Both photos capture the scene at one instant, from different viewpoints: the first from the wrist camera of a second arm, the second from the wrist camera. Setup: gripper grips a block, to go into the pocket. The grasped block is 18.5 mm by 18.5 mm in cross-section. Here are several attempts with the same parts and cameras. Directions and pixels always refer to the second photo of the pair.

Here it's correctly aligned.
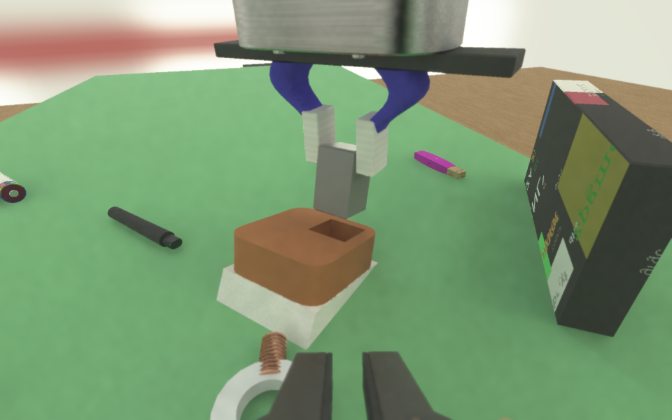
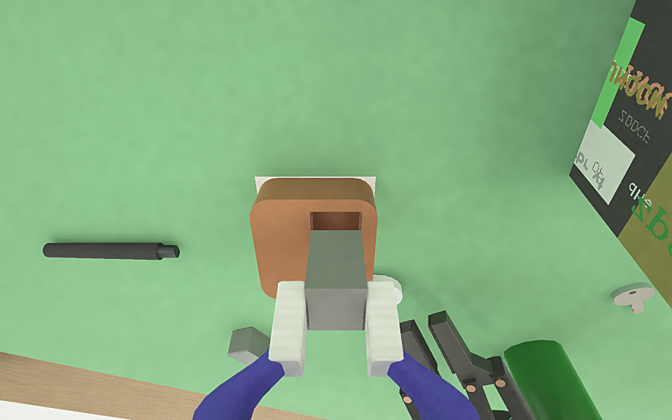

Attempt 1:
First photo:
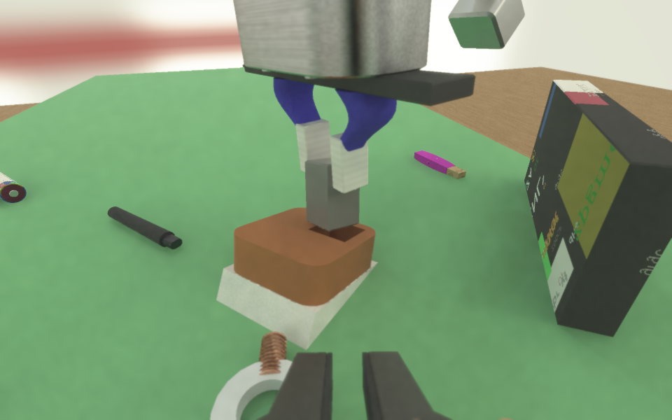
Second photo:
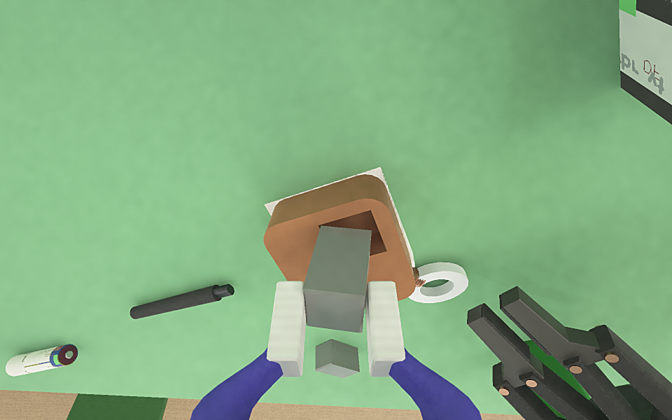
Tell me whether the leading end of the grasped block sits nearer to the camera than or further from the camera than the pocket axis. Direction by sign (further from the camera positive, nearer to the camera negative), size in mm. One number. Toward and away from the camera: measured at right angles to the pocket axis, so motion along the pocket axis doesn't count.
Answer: +1
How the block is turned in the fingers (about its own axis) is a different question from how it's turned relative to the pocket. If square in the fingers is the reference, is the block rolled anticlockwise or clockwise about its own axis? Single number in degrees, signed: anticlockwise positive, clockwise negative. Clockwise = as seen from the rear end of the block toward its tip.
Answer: 0
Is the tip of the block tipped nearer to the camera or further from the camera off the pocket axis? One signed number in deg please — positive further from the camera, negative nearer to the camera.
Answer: -3
